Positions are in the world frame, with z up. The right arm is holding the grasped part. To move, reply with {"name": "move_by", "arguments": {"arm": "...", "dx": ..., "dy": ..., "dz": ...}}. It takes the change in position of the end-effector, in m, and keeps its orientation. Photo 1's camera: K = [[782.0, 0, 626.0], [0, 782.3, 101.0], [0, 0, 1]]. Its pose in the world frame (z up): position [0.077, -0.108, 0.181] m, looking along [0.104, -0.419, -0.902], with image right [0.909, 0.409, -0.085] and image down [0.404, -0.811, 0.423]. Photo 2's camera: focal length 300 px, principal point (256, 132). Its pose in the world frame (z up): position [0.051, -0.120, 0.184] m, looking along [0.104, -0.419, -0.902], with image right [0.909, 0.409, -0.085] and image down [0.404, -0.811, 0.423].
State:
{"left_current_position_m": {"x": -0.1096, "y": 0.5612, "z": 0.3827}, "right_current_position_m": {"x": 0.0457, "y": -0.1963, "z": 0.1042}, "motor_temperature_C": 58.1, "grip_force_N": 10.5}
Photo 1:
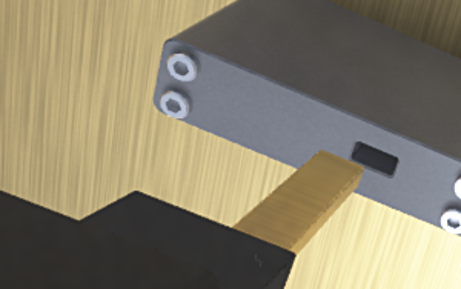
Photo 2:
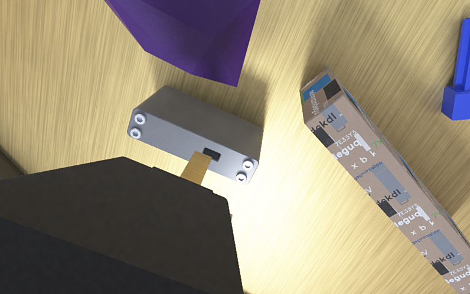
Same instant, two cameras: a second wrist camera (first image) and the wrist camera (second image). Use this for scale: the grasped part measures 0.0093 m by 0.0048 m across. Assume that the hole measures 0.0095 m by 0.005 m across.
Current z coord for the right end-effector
0.1042
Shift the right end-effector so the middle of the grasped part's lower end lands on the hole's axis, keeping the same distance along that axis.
{"name": "move_by", "arguments": {"arm": "right", "dx": 0.0036, "dy": -0.0030, "dz": 0.0000}}
